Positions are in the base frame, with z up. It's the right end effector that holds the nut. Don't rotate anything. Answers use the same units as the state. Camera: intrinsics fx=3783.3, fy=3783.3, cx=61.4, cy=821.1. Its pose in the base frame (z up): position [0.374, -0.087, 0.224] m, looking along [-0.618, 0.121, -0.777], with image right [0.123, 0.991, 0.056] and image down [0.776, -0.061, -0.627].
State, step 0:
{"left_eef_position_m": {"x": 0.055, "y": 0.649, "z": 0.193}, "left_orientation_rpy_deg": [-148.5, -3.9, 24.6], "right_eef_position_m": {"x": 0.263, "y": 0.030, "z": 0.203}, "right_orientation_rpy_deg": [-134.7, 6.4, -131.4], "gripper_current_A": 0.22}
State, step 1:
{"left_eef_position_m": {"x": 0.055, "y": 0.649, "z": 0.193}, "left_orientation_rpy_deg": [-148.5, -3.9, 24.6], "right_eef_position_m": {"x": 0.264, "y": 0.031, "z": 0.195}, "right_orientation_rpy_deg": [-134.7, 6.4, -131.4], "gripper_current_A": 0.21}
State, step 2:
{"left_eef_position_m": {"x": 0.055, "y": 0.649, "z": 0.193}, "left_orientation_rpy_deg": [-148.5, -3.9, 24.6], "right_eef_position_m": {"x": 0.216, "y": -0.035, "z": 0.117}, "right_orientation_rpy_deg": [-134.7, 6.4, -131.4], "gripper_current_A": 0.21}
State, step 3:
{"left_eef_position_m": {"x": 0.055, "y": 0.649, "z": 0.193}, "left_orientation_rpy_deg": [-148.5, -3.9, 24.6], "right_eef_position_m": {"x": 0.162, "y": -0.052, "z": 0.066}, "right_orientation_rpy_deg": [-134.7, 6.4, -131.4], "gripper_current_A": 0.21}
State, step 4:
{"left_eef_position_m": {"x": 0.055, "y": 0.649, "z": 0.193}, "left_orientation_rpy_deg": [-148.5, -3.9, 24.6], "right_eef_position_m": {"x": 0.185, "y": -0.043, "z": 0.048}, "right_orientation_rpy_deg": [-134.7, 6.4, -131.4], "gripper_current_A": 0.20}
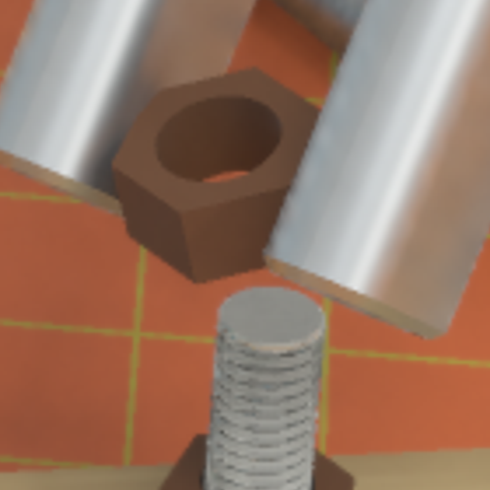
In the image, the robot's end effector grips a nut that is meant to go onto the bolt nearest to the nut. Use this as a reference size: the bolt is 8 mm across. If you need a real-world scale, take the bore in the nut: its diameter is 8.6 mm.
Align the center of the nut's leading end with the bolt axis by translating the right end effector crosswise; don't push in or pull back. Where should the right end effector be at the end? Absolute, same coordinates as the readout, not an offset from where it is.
{"x": 0.180, "y": -0.039, "z": 0.047}
